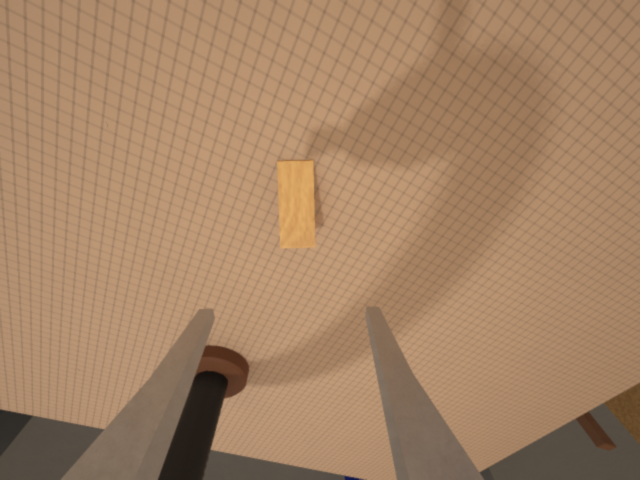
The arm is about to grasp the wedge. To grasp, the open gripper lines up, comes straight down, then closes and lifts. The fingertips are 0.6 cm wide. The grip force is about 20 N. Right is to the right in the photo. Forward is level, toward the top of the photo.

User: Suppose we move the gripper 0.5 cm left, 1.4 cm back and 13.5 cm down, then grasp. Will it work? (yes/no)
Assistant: no

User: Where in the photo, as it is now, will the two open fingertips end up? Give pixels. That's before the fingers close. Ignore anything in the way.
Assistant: (258, 205) and (332, 205)

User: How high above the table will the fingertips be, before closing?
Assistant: 2.3 cm

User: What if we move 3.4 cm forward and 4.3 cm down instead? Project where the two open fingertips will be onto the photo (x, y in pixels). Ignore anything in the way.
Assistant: (226, 194) and (357, 193)

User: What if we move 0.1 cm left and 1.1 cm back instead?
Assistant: (217, 332) and (362, 330)

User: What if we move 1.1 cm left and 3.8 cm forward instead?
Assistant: (160, 232) and (343, 231)

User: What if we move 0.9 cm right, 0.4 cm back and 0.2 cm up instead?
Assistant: (236, 324) and (388, 322)

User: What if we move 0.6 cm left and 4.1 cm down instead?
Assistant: (225, 255) and (341, 254)

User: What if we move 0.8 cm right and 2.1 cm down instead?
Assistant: (244, 280) and (375, 278)

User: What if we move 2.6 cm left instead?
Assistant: (148, 314) and (301, 312)
